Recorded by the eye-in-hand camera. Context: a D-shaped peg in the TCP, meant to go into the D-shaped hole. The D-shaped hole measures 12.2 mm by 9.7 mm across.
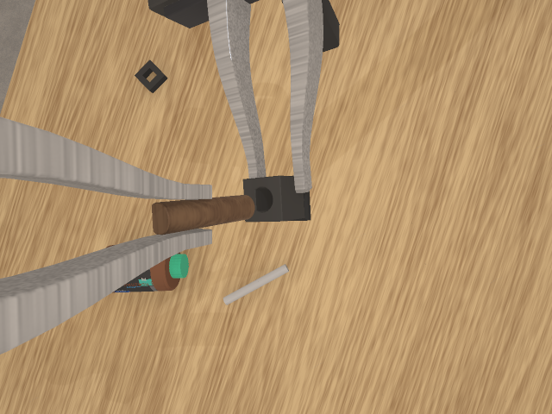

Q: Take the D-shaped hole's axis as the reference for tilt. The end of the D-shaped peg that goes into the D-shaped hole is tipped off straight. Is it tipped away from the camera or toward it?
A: toward
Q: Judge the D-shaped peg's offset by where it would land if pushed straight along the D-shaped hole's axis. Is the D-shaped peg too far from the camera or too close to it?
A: Too far from the camera, by 4.2 mm.
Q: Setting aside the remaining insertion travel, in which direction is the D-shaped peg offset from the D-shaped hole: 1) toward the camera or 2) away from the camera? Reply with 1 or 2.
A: 2
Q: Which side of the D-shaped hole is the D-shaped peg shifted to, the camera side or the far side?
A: The far side, 4.2 mm.
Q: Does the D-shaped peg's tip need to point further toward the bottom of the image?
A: Yes
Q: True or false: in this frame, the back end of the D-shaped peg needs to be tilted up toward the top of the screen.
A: True
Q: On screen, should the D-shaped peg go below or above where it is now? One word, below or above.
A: above
